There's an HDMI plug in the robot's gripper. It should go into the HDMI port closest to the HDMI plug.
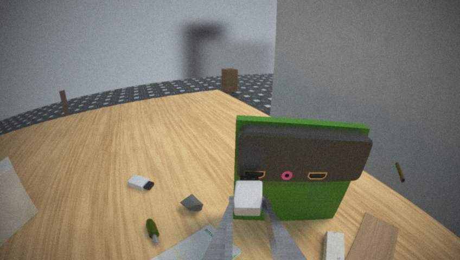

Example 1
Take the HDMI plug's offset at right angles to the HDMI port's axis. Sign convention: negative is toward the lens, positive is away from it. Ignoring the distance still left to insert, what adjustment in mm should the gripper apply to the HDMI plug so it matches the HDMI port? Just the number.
-3

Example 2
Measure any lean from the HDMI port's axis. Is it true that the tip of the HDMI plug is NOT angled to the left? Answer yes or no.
yes

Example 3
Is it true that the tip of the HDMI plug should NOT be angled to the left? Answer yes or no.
no

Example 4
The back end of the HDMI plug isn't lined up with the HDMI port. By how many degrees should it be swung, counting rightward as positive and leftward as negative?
+2°

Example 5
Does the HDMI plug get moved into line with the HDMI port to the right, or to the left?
right

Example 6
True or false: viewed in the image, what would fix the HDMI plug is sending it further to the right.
True
